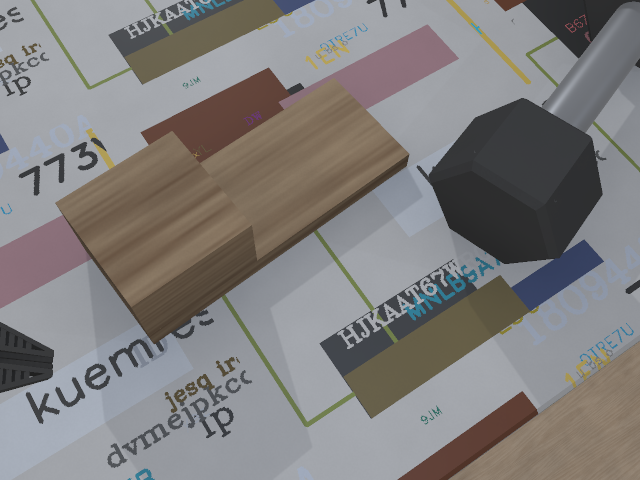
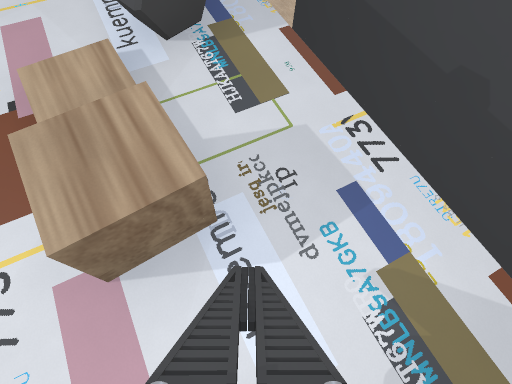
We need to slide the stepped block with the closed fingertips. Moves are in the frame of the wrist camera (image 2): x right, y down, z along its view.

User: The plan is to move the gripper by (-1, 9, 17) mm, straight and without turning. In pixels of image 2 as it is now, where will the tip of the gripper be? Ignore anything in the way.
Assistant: (248, 281)

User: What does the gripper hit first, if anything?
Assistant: Nothing
